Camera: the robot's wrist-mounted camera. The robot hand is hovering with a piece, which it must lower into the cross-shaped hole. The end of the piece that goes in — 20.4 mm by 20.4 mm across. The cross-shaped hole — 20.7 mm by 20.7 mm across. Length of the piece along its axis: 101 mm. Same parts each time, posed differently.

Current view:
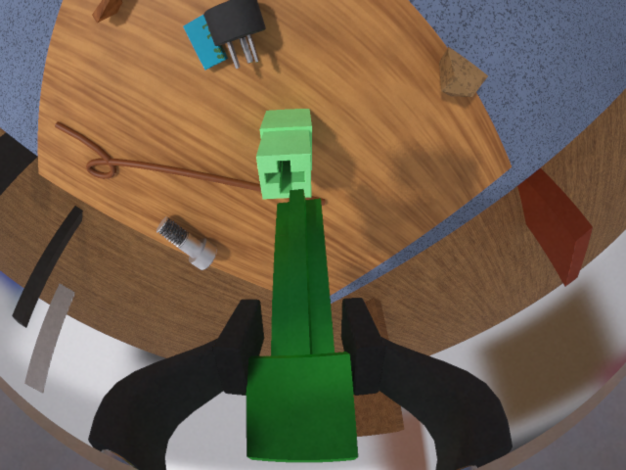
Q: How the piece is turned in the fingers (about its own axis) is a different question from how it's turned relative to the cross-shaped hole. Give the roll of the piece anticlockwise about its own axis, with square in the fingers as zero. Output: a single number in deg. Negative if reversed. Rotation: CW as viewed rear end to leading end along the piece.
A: +6
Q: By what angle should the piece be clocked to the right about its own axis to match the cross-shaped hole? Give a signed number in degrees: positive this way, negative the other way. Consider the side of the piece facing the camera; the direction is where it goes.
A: +6
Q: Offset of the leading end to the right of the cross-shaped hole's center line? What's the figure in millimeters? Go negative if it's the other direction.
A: +8
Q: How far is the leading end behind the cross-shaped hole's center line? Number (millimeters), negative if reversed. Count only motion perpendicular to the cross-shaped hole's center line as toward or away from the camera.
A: +2

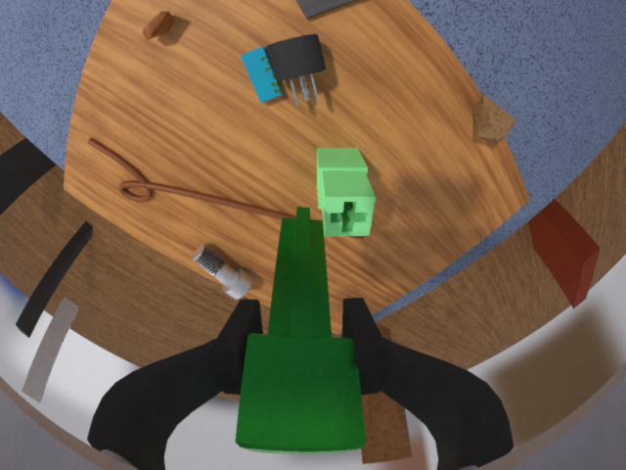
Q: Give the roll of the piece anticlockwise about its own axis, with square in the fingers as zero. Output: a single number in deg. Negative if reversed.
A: -6
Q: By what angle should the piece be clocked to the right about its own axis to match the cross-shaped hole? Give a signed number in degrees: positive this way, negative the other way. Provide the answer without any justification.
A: -6
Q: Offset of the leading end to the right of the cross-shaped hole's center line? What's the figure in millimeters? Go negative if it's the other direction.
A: -25
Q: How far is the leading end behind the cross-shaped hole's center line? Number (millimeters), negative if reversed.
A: -8

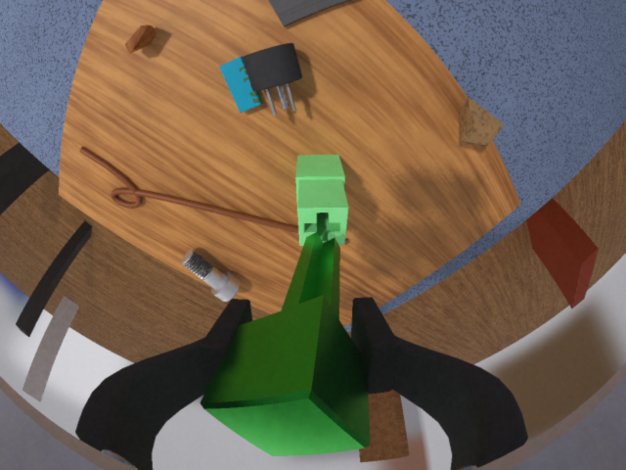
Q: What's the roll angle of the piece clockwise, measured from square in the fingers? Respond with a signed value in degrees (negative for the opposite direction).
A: -28
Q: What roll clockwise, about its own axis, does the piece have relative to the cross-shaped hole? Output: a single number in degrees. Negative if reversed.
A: -29
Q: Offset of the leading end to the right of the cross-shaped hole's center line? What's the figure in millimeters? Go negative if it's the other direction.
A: -2
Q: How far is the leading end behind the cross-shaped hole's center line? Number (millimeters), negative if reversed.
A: +5

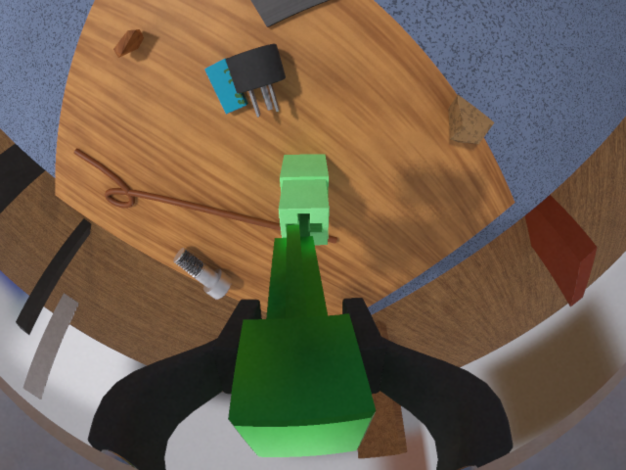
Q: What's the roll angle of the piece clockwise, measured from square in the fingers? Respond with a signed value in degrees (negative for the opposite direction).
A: -1
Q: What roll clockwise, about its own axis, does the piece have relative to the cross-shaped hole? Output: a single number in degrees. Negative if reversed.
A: 0
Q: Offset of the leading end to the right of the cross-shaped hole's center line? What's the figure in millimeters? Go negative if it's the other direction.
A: -6
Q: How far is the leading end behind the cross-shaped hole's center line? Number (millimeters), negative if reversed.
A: 0

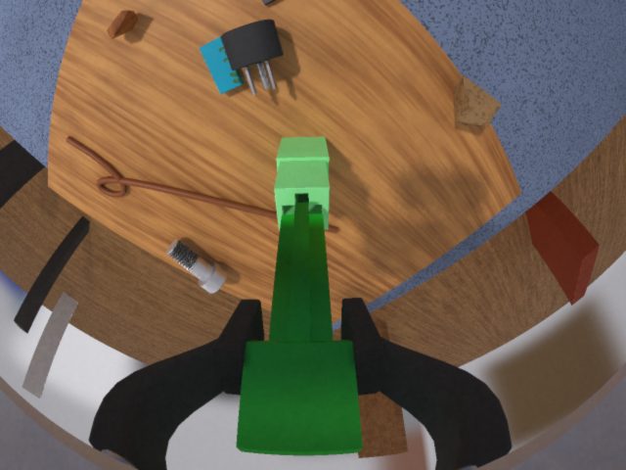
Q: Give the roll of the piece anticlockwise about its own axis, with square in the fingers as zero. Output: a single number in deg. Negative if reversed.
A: 0
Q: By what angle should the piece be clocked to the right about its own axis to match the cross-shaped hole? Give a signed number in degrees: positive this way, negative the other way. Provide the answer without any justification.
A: 0
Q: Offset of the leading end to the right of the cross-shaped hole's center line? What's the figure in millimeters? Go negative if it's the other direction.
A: 0
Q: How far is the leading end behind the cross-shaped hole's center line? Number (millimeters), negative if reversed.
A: 0

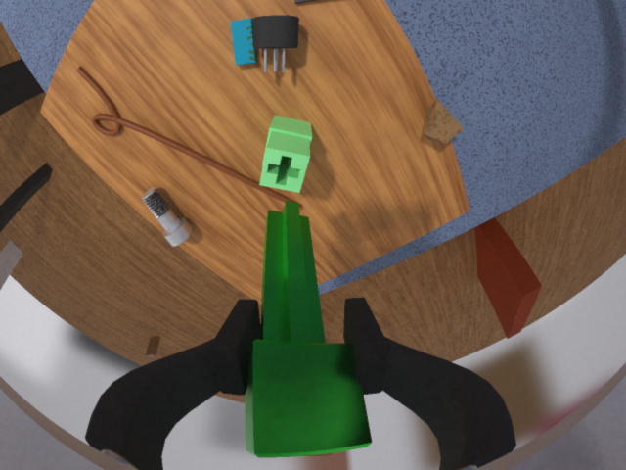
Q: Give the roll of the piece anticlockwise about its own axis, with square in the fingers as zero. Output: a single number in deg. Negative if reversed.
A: -18
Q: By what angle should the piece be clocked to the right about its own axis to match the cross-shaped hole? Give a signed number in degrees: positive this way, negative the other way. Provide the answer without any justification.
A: -2
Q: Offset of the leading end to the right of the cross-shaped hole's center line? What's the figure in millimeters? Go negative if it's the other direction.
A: +4
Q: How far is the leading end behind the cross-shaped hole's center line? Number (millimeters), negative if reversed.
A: +3

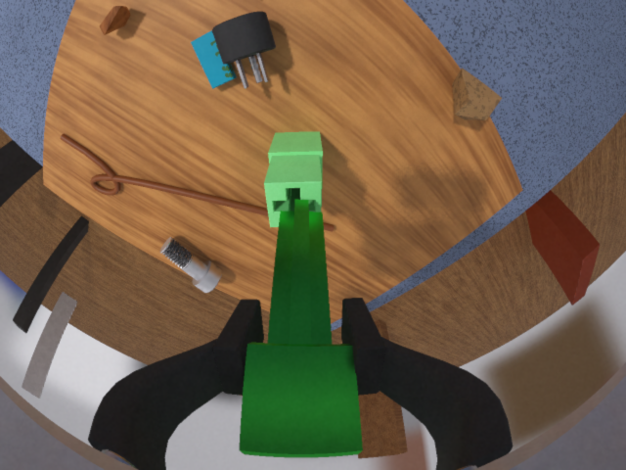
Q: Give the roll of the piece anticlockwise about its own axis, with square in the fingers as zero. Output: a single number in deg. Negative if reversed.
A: -4
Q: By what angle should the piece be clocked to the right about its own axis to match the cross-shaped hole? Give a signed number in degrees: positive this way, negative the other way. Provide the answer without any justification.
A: -4
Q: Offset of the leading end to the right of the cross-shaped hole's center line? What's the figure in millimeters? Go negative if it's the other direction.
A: +4
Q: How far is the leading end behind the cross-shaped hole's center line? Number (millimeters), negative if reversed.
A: +3

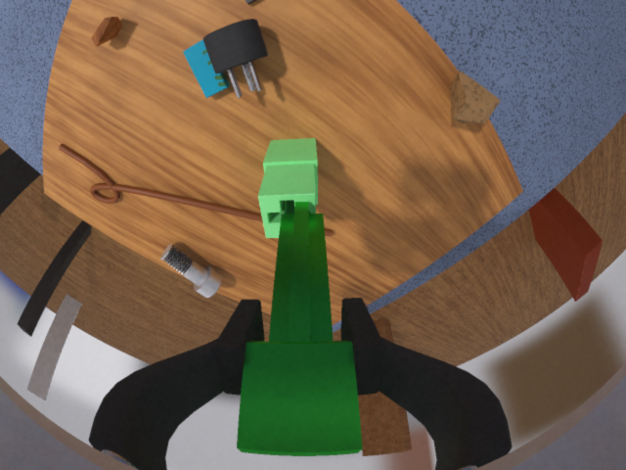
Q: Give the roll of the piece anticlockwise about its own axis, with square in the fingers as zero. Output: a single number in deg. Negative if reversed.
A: 0
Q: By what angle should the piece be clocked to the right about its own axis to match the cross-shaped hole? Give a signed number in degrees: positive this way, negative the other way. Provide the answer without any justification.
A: -1
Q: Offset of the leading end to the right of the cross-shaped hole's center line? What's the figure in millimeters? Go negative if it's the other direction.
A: +7
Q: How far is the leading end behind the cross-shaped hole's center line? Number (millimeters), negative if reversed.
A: -1
